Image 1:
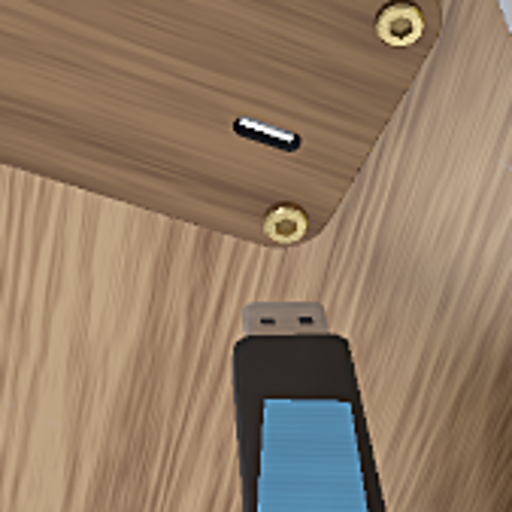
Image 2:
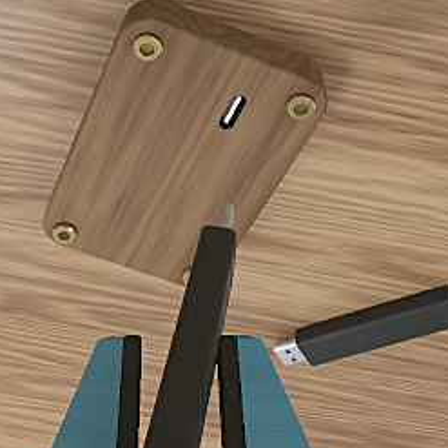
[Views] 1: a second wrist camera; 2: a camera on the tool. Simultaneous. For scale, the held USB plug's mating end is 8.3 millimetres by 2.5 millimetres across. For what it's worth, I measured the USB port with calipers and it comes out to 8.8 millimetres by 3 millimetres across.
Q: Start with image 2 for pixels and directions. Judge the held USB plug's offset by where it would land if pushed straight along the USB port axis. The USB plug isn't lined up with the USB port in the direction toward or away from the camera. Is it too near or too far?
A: Too near
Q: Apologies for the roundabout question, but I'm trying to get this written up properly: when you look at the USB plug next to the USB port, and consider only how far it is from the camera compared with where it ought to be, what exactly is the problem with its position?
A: It's too close to the camera
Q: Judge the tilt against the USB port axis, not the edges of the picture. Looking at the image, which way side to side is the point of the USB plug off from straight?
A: Right
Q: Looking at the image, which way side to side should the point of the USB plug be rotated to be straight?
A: Left
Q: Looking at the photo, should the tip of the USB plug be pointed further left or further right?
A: It should be pointed further left.
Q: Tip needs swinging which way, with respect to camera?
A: Toward the camera.
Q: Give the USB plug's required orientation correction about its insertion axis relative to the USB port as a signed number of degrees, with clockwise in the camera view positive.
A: 21°
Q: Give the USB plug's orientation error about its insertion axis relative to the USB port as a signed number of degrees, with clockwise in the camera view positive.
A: -21°
